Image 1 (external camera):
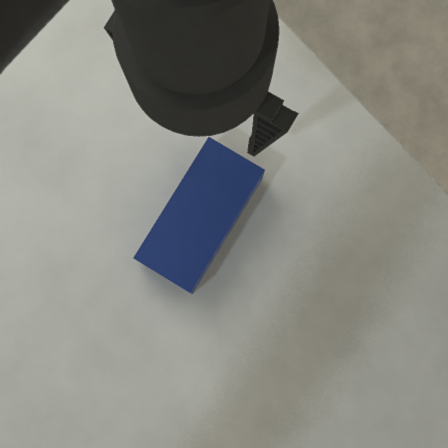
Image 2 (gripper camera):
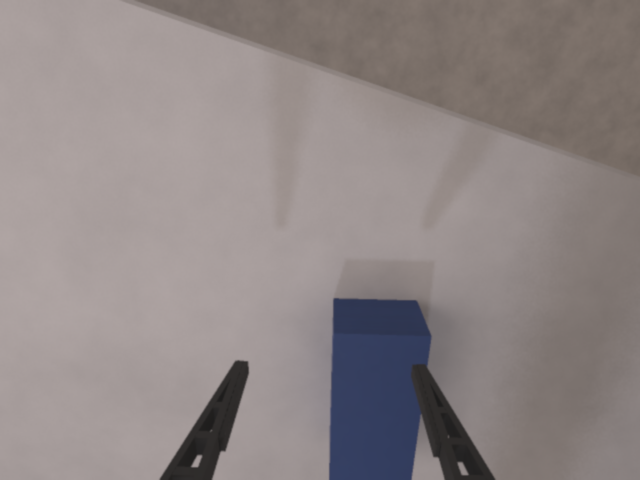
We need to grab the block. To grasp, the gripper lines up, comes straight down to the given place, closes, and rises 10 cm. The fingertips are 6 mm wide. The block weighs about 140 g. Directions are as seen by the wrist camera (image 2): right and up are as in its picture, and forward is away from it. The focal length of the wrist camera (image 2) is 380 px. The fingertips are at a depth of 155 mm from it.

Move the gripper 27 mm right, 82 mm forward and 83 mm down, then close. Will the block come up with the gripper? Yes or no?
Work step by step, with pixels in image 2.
Open fingertips: (316, 455) and (422, 458)
Their height above the table: 11 mm
Way in: clear.
Between the pads: nothing. They close 3 mm to the side of it.
Answer: No

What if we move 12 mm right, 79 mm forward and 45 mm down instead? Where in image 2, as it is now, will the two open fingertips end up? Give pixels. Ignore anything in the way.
(292, 396) and (400, 398)

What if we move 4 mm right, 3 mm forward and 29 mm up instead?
(260, 294) and (420, 296)

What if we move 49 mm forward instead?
(265, 336) and (389, 338)

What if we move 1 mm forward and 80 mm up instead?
(249, 171) and (410, 172)

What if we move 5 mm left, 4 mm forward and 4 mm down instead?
(239, 372) and (397, 376)

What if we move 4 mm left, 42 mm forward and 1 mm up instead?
(257, 337) and (384, 340)

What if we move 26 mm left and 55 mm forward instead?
(219, 333) and (338, 335)
